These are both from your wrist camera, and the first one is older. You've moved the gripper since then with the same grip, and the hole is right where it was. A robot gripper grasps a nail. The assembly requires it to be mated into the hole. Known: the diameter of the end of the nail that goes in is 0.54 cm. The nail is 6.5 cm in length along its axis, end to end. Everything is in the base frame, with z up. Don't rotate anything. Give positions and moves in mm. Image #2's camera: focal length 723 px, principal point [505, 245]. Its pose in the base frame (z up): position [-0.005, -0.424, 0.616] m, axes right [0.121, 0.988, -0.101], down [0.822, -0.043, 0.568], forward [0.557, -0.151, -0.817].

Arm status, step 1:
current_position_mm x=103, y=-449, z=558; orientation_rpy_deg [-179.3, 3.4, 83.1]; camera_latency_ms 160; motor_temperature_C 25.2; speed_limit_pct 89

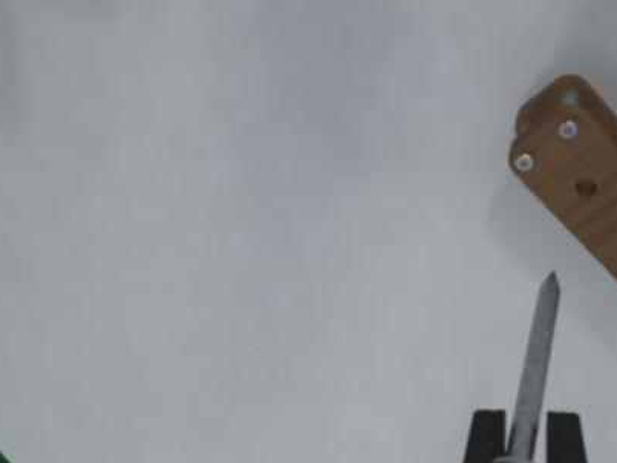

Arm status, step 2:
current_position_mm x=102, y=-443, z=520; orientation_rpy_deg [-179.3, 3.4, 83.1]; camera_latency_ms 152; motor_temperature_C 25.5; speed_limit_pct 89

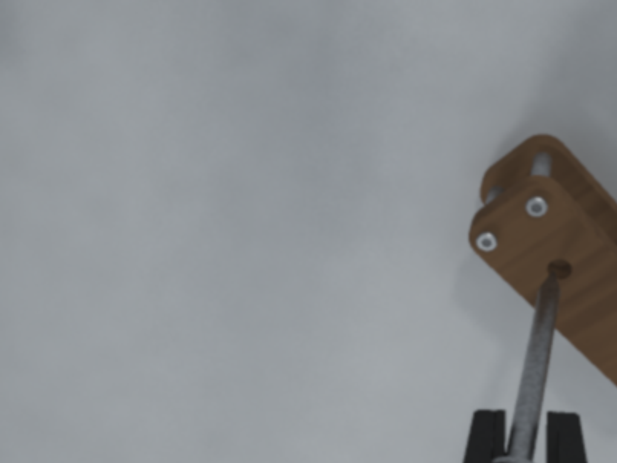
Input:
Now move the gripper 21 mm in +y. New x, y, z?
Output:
x=102, y=-422, z=520
